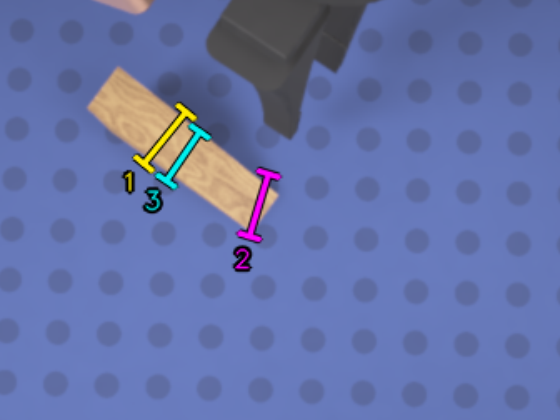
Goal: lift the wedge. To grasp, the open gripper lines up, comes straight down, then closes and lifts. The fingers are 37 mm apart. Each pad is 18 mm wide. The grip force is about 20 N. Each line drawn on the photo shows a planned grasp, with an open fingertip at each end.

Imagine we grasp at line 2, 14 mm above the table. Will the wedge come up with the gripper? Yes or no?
No
